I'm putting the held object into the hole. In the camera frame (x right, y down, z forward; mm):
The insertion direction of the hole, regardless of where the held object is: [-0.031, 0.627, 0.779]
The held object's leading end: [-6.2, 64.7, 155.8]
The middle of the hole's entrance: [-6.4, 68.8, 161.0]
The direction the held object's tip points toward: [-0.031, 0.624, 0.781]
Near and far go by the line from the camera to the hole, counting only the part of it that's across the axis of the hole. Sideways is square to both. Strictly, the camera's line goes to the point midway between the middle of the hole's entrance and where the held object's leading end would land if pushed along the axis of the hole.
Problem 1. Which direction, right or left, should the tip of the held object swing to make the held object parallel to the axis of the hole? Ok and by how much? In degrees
0 degrees
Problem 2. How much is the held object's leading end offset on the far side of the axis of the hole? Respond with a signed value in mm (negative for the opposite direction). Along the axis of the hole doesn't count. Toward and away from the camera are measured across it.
0.0
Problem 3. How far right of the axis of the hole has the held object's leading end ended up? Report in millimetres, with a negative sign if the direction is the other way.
0.0
